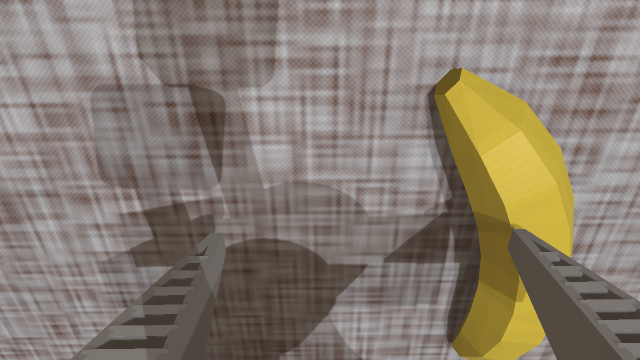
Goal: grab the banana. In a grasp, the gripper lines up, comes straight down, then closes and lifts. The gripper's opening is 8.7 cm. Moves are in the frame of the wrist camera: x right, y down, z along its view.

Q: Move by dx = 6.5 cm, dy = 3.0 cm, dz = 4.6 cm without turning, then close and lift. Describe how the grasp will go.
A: It's held firmly, and lifts cleanly.
